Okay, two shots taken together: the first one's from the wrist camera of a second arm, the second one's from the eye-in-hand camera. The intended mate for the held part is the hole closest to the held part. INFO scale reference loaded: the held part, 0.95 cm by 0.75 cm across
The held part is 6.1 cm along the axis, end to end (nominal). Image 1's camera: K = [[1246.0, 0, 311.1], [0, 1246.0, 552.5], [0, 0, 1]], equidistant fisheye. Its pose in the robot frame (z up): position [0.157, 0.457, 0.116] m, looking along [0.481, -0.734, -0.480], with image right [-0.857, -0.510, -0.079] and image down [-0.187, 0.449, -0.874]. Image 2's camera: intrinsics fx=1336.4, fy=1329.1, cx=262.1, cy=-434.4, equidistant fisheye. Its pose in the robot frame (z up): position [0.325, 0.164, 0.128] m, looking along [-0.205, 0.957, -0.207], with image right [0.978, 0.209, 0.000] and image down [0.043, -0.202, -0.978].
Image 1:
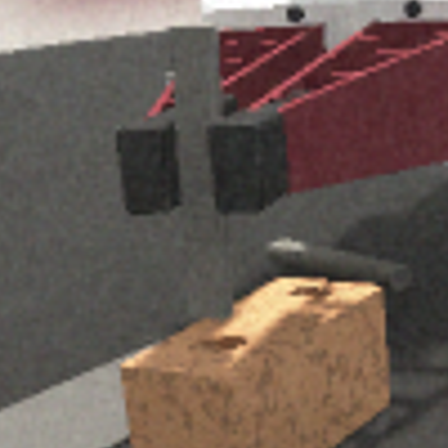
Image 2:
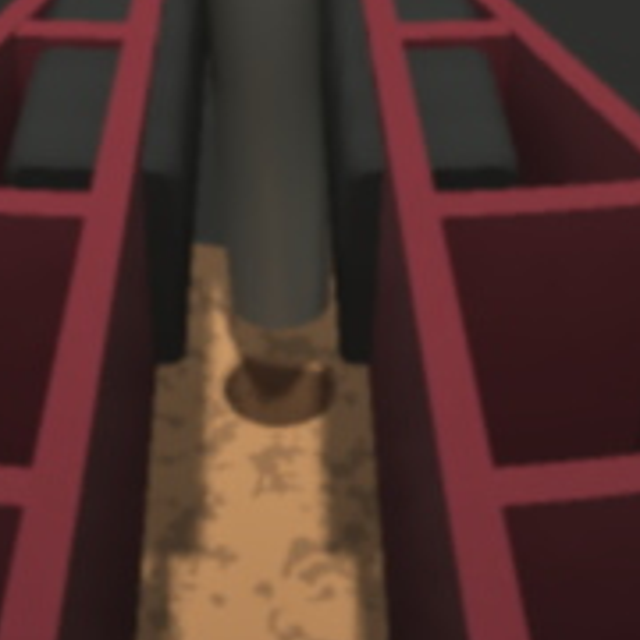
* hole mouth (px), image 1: (224, 341)
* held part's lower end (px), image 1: (211, 314)
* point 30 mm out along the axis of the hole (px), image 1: (210, 206)
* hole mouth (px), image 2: (279, 384)
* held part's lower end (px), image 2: (281, 296)
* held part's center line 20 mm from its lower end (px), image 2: (270, 130)
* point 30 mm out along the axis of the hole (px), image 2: (281, 144)
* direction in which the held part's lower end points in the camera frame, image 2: [0.05, 0.98, 0.19]
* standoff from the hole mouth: 7.8 mm
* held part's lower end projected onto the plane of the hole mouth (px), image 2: (280, 351)
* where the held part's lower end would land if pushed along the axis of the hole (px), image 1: (215, 349)
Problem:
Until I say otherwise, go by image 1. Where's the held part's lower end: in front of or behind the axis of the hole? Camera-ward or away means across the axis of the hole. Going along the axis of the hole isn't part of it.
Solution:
in front
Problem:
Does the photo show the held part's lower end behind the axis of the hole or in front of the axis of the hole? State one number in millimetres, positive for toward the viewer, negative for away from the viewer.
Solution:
4.2
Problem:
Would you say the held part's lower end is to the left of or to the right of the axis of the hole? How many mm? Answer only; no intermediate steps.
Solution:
2.1 mm left
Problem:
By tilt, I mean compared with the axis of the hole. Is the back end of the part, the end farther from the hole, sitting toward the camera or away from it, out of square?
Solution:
Toward the camera
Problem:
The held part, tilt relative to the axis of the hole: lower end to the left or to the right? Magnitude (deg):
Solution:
2° left
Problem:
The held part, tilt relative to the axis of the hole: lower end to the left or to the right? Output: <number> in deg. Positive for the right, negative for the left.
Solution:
-2
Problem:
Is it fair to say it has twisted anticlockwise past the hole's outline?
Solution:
Yes
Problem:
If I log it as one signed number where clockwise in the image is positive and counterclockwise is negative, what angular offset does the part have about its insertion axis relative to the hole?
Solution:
-12°
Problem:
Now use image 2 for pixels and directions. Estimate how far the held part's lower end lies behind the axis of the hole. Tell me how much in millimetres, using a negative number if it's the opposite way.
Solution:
4.7
